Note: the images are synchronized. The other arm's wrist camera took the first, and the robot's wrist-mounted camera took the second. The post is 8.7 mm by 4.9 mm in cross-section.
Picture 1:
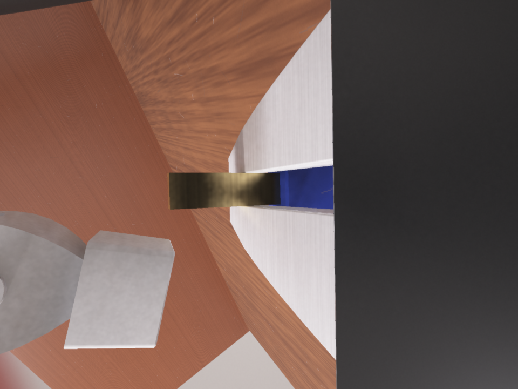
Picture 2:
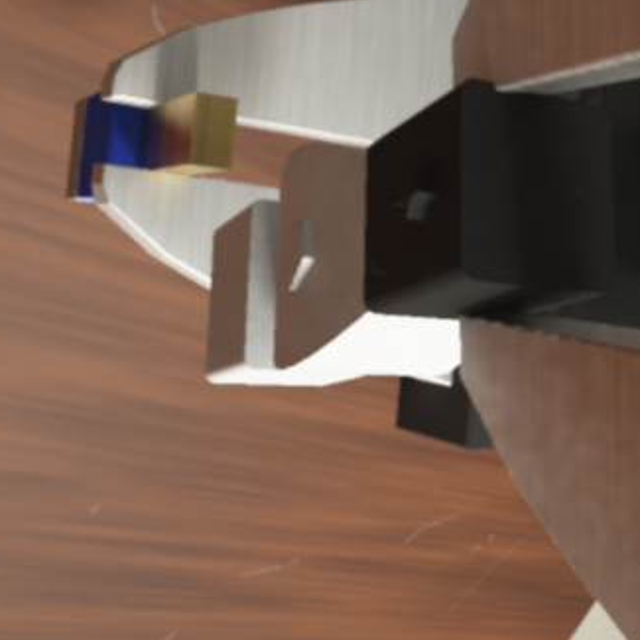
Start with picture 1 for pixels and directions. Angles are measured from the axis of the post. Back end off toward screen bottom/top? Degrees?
Toward screen top, 13°
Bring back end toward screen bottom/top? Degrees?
Toward screen bottom, 13°
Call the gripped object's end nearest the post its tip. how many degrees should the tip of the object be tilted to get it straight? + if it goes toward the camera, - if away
+2°
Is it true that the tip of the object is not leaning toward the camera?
Yes
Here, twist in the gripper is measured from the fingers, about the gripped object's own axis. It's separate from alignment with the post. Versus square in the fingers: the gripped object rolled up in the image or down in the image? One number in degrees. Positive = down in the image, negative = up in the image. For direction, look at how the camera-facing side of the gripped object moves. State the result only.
9
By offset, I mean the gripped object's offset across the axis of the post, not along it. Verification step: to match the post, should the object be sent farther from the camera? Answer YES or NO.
YES
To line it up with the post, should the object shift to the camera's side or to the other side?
the other side
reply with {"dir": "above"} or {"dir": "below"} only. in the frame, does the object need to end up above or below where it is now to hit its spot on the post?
{"dir": "above"}
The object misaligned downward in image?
Yes
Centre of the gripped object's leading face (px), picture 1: (163, 287)
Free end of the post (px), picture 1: (168, 191)
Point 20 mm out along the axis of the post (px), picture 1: (70, 193)
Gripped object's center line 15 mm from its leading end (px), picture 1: (83, 282)
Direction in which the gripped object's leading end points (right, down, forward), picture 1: [0.91, 0.19, 0.38]
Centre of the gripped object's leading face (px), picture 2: (271, 307)
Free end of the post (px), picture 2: (213, 131)
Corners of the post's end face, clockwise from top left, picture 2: (196, 91), (238, 98), (231, 169), (188, 164)
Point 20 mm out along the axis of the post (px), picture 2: (267, 117)
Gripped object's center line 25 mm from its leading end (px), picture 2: (353, 271)
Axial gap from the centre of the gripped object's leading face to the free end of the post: 2.2 mm
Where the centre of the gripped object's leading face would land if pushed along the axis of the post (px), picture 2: (265, 306)
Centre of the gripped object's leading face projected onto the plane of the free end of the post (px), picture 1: (174, 285)
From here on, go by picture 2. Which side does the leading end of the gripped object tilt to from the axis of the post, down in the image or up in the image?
Down
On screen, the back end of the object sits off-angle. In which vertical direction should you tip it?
Down
